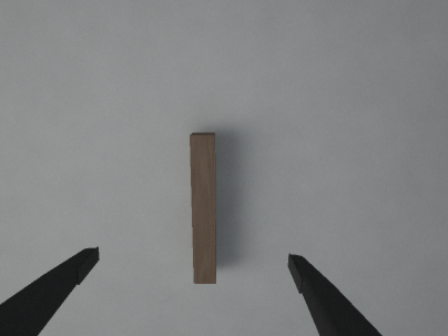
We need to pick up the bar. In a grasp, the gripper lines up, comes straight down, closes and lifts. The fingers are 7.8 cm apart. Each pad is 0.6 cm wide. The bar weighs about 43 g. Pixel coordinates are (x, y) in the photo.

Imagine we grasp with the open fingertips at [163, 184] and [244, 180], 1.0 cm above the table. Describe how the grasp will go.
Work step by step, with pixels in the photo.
Way in: clear.
The fingers overlap it by 1.2 cm from their tips.
Width at the pads: 2.1 cm
Once gripped, the pads press on it head-on.
Weight: about 43 g
Center of mass: [204, 208], 2.6 cm horizontally from the middle of where it's gripped
The pads can hold that.
Answer: It's held firmly, and lifts cleanly.
